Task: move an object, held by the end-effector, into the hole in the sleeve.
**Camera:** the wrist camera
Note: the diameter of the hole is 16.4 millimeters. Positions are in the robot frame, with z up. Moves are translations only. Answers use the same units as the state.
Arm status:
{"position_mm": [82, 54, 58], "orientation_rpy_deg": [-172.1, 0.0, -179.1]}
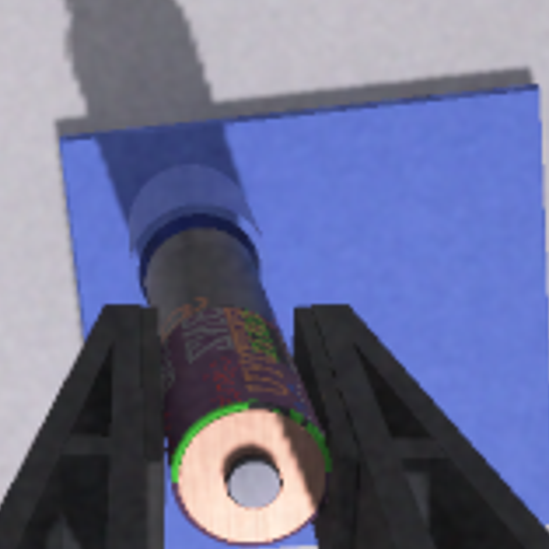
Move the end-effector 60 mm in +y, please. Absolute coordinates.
[82, 114, 58]
